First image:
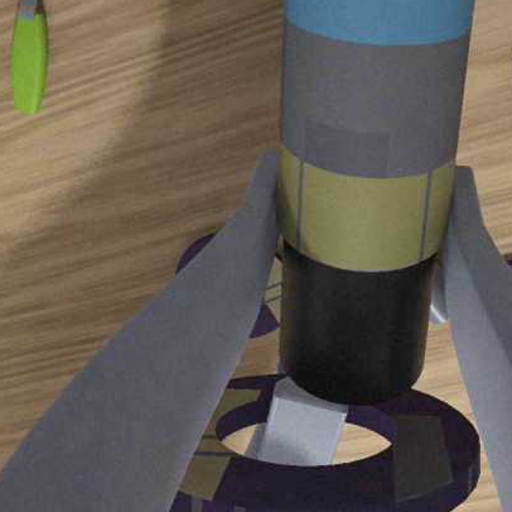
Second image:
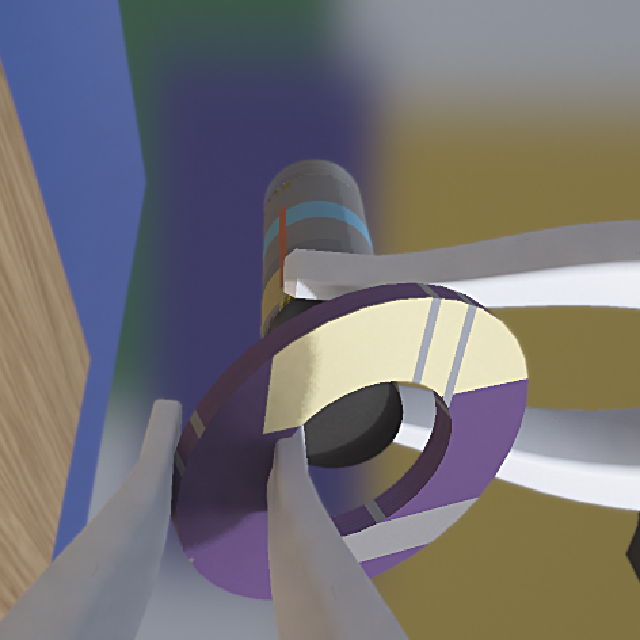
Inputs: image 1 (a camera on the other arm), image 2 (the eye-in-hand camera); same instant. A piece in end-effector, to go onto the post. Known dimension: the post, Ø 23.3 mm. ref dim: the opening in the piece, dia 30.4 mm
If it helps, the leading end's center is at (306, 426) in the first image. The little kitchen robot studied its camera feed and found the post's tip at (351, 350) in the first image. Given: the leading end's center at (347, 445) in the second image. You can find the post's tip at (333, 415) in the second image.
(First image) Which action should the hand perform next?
Swing the piece's tail end 2.6 deg left and 24.7 deg away from the camera, pivoting on its leading end. Move the piece 6.5 mm right. Then slide it straight on.
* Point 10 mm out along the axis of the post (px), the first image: (347, 400)
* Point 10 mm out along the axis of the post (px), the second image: (337, 453)
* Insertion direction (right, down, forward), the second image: [0.07, -0.48, 0.88]
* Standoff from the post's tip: 16.1 mm
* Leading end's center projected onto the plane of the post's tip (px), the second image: (340, 384)
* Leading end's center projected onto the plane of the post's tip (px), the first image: (311, 347)
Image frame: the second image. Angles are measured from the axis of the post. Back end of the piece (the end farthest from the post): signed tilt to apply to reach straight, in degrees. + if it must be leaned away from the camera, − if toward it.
-9.2°
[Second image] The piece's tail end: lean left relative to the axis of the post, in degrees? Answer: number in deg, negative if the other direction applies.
-23.2
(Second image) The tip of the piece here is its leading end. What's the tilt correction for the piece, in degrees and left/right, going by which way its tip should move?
23.2° right
